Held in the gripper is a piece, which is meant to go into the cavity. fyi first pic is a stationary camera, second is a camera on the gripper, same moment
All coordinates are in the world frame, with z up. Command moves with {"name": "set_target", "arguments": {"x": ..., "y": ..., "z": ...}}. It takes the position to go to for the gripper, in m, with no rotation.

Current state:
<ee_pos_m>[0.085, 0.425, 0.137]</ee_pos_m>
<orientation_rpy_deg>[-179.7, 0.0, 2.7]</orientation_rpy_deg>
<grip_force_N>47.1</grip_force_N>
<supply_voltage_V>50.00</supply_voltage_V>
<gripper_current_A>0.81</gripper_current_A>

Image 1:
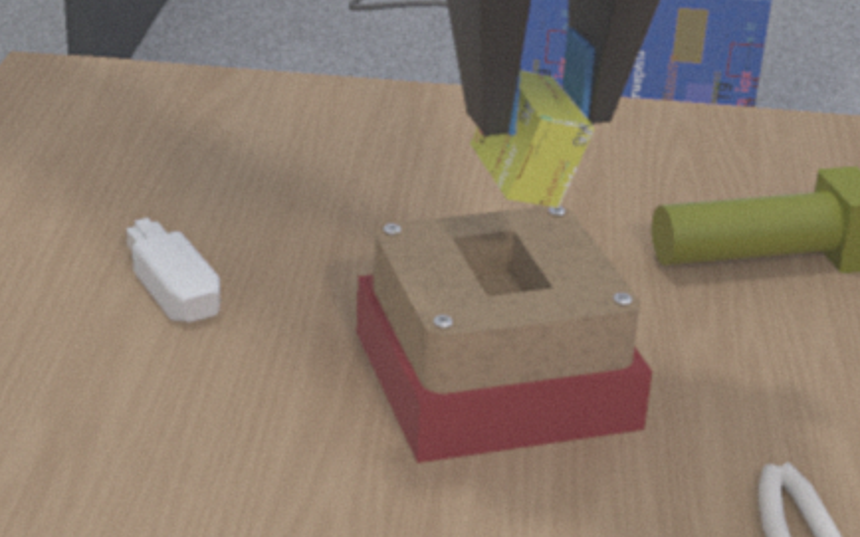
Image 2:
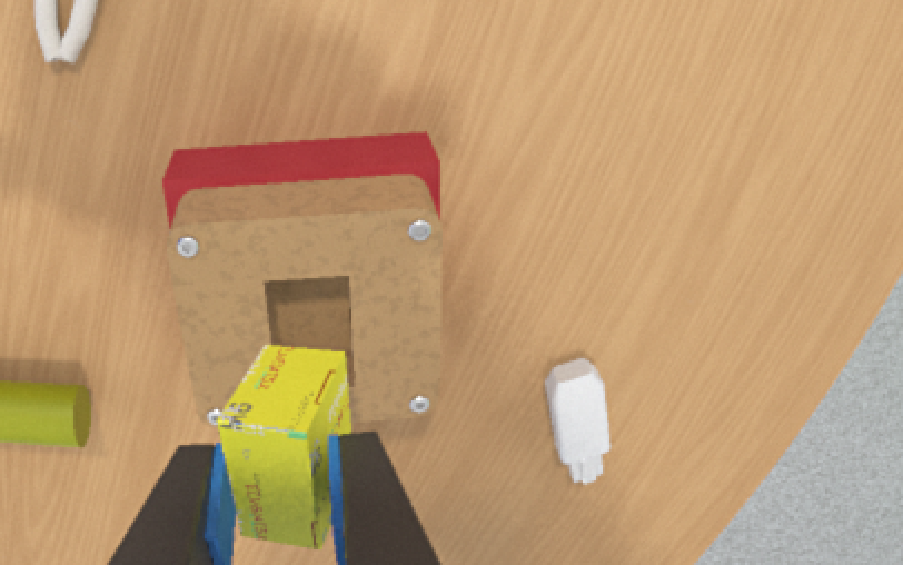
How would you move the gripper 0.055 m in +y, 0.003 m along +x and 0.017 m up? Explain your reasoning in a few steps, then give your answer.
Now at [0.085, 0.425, 0.137]
Move by [0.003, 0.055, 0.017]
x: 0.085 + 0.003 = 0.088
y: 0.425 + 0.055 = 0.480
z: 0.137 + 0.017 = 0.154
Answer: {"name": "set_target", "arguments": {"x": 0.088, "y": 0.480, "z": 0.154}}
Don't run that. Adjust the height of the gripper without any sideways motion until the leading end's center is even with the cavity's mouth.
{"name": "set_target", "arguments": {"x": 0.085, "y": 0.425, "z": 0.105}}
